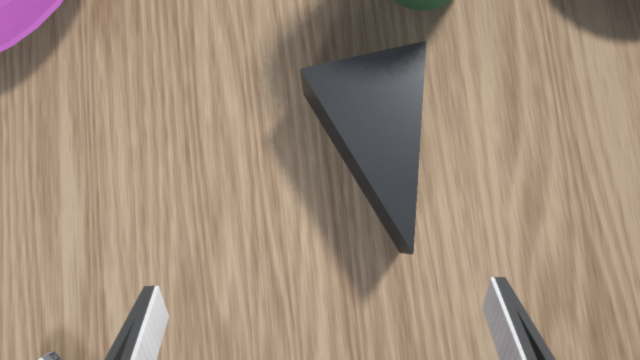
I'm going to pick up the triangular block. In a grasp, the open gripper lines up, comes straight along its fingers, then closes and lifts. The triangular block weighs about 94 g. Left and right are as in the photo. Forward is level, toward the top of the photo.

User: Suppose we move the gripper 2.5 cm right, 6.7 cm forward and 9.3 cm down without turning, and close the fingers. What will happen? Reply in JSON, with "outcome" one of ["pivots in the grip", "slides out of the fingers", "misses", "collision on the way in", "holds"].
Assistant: {"outcome": "holds"}
